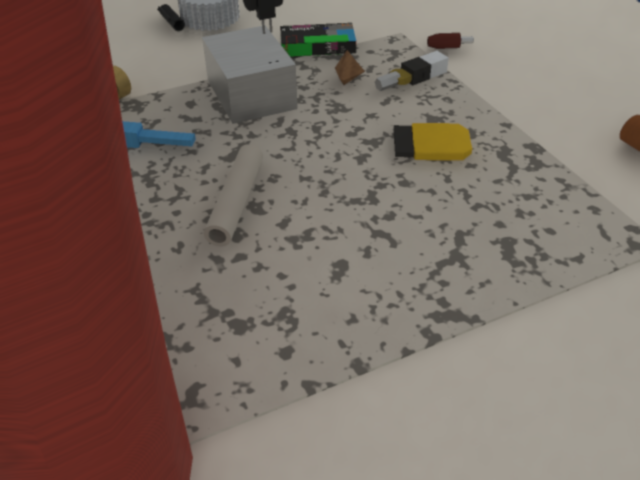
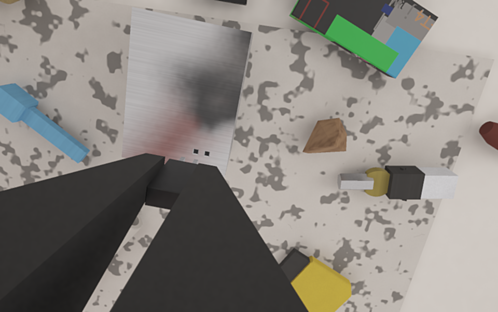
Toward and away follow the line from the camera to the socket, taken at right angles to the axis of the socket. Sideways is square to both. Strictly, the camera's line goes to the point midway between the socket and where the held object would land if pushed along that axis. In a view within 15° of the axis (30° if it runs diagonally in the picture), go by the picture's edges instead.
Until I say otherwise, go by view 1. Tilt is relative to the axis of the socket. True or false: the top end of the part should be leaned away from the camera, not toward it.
False

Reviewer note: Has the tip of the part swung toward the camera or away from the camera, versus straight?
The tip has swung 2.2° toward the camera.

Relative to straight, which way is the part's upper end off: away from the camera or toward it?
Its upper end is off away from the camera.

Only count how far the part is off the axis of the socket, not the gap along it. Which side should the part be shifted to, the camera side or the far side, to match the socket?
The camera side, 2.8 mm.

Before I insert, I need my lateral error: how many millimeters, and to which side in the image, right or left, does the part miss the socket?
2.8 mm, left

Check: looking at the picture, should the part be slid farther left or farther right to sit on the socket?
Farther right

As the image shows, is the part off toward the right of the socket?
No
